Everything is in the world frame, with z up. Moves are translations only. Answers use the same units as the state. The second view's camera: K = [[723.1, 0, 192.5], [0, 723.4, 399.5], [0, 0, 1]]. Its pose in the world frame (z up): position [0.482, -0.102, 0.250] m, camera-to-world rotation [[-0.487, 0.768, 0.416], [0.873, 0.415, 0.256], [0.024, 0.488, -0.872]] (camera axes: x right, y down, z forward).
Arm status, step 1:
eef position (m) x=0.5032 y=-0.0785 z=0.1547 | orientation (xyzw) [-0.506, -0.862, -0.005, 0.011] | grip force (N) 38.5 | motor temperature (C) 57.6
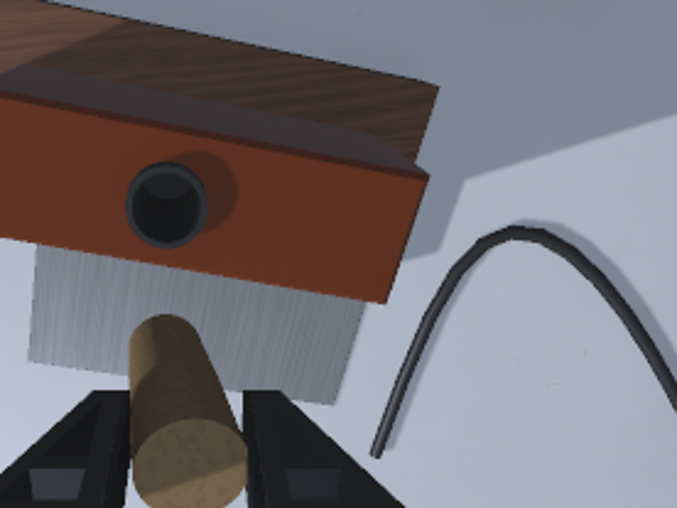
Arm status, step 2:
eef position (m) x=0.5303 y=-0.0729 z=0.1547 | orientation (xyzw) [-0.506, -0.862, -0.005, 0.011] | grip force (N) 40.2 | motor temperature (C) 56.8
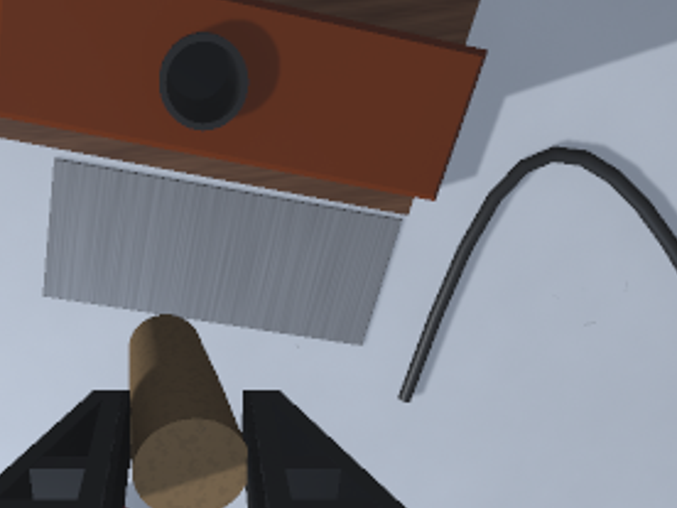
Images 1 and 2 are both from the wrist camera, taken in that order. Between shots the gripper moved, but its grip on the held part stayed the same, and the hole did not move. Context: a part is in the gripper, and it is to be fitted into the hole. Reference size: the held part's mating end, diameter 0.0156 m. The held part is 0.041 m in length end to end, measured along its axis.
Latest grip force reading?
40.2 N
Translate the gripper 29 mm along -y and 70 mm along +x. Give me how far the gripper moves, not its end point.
x=0.0700 y=-0.0290 z=0.0000
